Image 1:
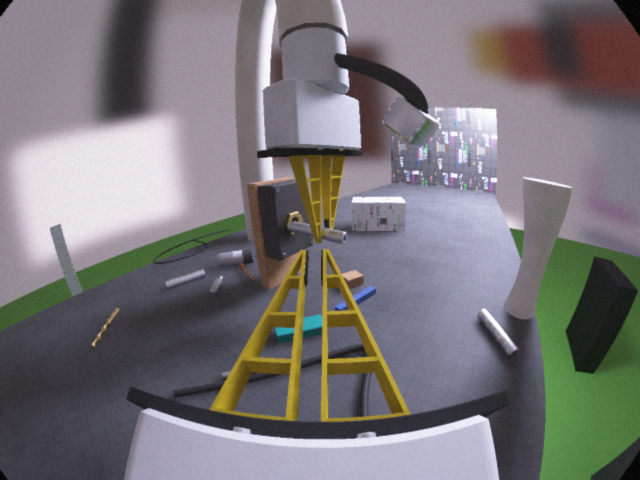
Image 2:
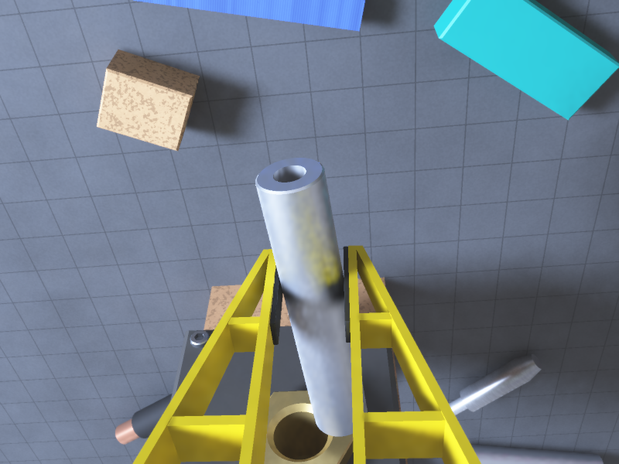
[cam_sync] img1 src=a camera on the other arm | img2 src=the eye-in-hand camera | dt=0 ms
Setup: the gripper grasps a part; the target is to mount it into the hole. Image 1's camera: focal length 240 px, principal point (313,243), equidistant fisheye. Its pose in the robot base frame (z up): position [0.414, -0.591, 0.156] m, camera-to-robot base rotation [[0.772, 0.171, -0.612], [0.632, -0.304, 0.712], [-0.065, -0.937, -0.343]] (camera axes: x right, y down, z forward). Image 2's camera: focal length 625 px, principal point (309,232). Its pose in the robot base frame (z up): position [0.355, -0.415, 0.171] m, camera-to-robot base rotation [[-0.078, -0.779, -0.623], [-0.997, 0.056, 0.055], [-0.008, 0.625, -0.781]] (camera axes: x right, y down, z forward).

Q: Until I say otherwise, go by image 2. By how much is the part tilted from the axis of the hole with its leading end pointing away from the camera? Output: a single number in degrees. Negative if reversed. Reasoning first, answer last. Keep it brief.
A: Leading end at (341,414)
50 mm back along its center line: (303,240)
If it were straight, that would be at (328,250)
The difference has a component of 14.3 px away from the camera
At about 3.47 px/mm, that's 14.3 / 3.47 = 4.1 mm
Its tail end leans asin(4.1 / 50) = 5° that way, so its leading end points towards the camera
So: -5

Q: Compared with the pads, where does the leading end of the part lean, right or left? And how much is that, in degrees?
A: 5 deg right

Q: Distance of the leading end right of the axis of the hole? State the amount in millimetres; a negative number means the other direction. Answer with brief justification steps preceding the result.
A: Leading end at (341,414), hole at (300,431)
Gap along the axis ≈ 4.8 mm
Pushed straight in, it lands at (342,426)
Its miss has a component of 42.1 px right
Scale that way ≈ 4.23 px/mm
Offset = 42.1 / 4.23 = 10.0 mm
So: 10.0

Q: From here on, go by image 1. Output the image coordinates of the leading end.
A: (292,226)

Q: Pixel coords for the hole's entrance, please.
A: (295,223)

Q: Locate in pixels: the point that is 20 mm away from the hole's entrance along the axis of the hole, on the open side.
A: (308,225)

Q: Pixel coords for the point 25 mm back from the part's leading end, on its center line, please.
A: (311,230)

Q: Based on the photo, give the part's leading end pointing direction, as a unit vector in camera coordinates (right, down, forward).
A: [-0.83, -0.21, 0.52]

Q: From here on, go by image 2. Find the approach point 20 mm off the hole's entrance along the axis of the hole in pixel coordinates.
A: (292,377)

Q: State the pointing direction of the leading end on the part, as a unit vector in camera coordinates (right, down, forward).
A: [0.17, 0.81, 0.56]

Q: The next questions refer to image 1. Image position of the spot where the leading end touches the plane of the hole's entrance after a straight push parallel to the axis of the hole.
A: (289,226)

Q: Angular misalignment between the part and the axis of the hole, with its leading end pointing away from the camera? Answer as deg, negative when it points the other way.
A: -6
